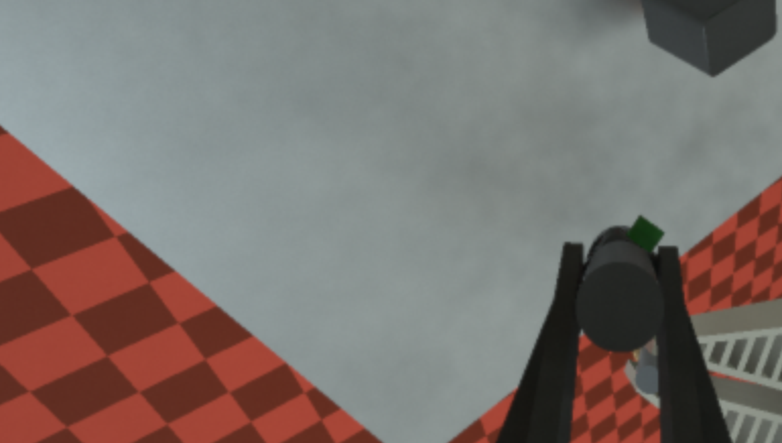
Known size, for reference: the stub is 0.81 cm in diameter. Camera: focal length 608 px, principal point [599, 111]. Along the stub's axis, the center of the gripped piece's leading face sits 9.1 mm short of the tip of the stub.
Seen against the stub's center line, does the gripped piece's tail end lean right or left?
right
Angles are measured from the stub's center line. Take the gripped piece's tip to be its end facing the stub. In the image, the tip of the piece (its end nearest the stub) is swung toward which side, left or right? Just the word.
left
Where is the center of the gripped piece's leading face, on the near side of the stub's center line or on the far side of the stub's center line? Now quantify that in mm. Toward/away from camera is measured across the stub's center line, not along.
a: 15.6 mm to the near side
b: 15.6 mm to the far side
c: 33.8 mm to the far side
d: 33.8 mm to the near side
d
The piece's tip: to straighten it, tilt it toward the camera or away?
Toward, by 5°.
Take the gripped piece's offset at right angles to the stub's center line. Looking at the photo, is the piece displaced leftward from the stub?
Yes
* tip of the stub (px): [649, 380]
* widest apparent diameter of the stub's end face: 29 px
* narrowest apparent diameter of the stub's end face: 27 px
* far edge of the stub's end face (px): [645, 393]
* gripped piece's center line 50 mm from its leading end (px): [620, 290]
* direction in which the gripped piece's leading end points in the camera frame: [0.04, 0.11, 0.99]
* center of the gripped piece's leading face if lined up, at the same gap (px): [647, 393]
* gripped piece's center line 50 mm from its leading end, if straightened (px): [596, 308]
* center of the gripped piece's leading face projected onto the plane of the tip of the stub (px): [623, 251]
